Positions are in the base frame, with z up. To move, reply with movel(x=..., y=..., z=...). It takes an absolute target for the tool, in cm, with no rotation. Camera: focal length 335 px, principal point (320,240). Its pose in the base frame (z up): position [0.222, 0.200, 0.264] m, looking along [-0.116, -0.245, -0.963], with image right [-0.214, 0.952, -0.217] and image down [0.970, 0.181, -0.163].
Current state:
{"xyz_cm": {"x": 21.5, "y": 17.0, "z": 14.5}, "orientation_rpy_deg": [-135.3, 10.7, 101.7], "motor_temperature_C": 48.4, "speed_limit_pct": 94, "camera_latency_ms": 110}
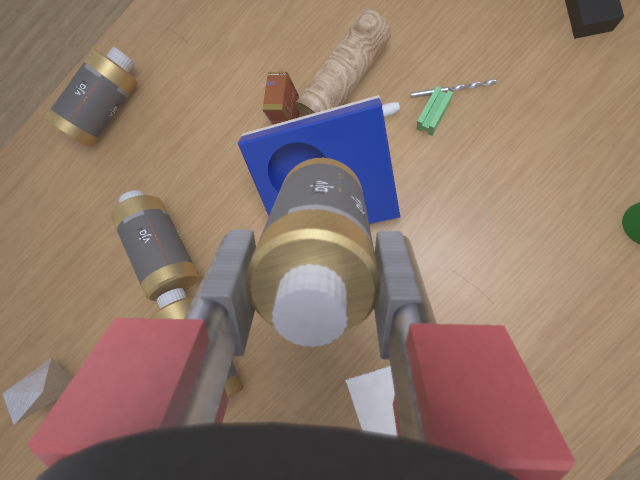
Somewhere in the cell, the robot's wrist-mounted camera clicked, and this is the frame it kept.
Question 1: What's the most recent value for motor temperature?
48.4 C
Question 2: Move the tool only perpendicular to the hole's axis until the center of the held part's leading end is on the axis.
movel(x=22.8, y=15.3, z=13.9)
